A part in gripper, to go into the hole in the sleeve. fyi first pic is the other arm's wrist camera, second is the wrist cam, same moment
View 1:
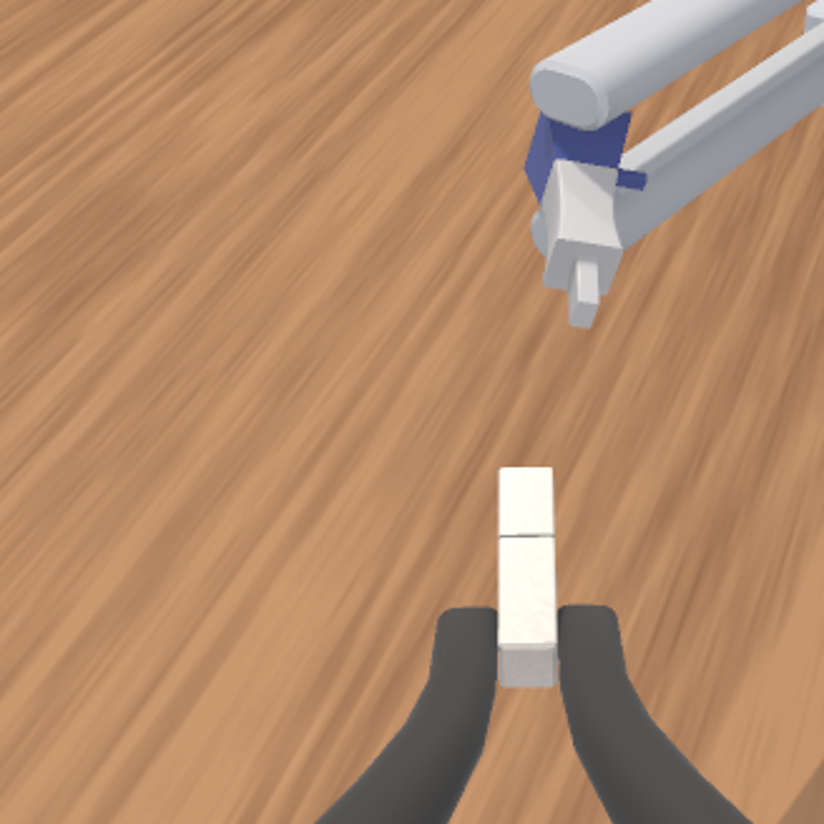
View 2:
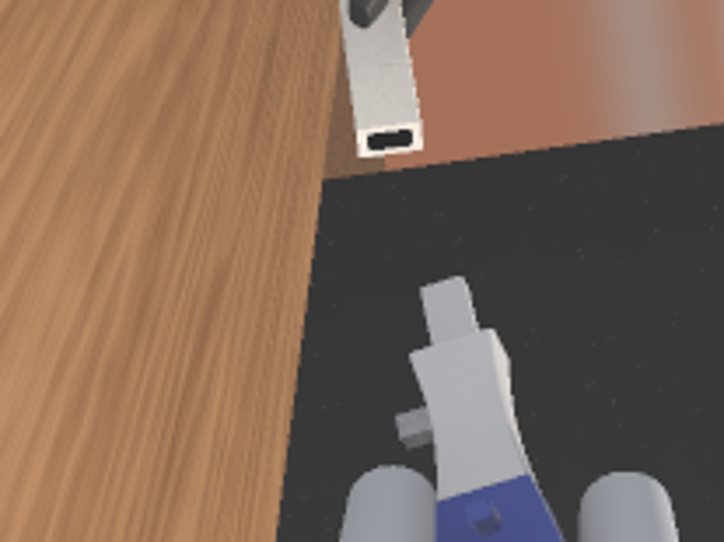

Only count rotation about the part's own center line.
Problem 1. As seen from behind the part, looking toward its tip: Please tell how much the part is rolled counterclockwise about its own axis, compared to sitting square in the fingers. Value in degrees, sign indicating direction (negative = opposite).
+13
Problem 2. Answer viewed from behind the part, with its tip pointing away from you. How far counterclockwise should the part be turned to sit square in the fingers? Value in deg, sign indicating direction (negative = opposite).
-13
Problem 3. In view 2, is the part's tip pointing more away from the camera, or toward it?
away
